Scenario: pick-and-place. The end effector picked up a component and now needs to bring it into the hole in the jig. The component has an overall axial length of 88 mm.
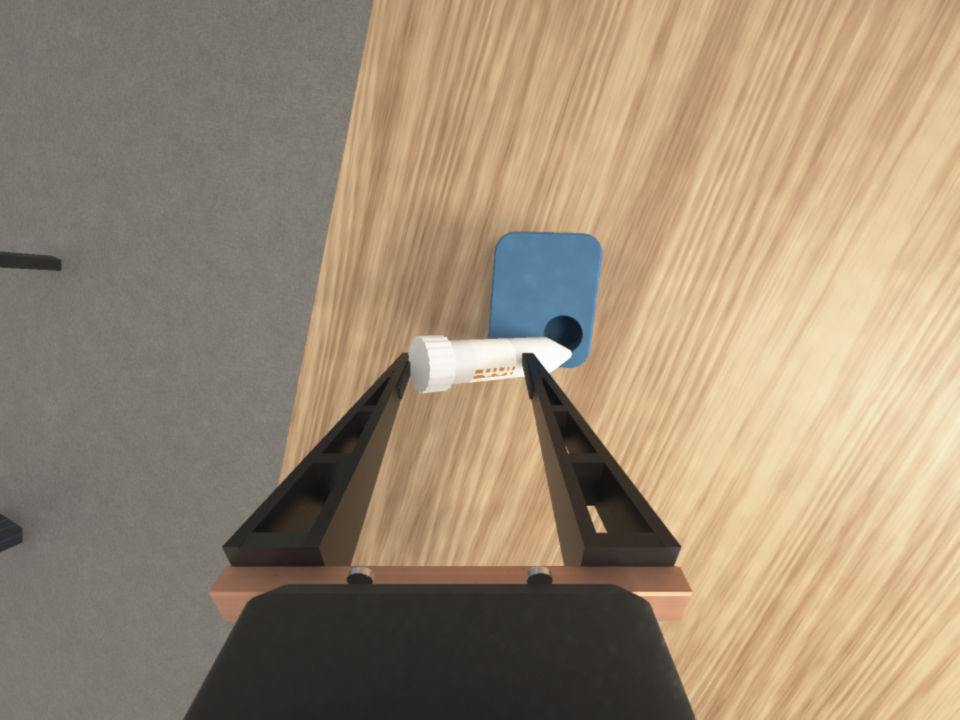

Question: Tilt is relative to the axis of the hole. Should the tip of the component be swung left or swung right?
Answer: It should be swung left.
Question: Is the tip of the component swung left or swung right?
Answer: It's swung right.
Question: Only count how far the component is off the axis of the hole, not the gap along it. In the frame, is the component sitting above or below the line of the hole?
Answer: Below
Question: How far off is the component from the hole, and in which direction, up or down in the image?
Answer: 9.5 mm down
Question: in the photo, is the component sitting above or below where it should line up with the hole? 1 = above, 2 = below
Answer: 2
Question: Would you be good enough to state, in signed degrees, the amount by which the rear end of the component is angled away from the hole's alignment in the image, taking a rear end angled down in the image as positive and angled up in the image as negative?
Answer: -2°
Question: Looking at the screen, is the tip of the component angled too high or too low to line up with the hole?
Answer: Too low
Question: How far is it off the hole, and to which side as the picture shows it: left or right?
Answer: 3.6 mm to the right
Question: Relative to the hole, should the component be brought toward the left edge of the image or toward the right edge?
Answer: It should be brought toward the left edge.
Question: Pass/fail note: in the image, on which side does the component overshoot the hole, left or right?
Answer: Right
